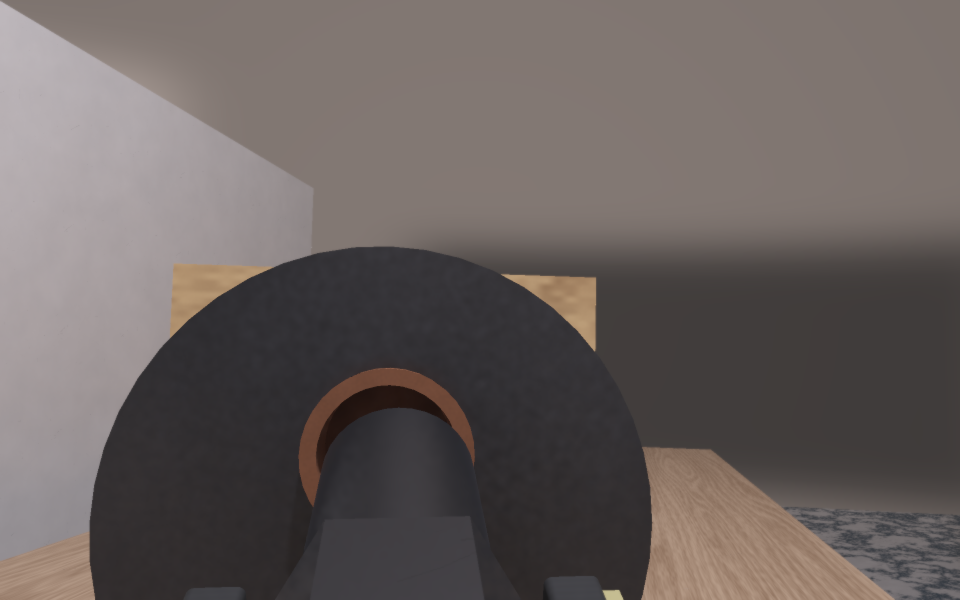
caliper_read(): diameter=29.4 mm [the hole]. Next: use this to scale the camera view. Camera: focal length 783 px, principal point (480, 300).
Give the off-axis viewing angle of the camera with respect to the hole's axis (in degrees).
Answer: 7

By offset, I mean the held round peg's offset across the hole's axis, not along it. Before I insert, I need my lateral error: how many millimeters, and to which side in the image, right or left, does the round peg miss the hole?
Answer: 2.1 mm, right

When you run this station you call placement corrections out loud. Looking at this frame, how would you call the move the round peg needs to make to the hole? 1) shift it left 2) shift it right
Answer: 1

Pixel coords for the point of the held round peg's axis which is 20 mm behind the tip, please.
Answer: (397, 536)

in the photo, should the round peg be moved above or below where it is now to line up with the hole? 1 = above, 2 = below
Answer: 1

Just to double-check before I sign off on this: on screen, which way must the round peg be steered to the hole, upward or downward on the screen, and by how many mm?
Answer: Upward, 2.1 mm

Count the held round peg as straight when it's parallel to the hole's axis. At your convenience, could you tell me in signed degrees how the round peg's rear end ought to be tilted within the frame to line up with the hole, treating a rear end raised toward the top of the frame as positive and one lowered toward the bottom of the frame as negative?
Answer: +18°

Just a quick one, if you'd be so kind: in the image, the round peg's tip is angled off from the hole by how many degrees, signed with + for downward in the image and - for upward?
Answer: -18°

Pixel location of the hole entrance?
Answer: (387, 456)

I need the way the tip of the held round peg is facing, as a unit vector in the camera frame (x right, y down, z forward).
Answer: [-0.10, -0.24, 0.97]

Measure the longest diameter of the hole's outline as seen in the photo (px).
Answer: 144

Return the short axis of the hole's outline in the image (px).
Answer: 140

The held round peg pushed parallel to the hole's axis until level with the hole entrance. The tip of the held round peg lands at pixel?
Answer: (397, 466)

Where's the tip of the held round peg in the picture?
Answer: (398, 479)
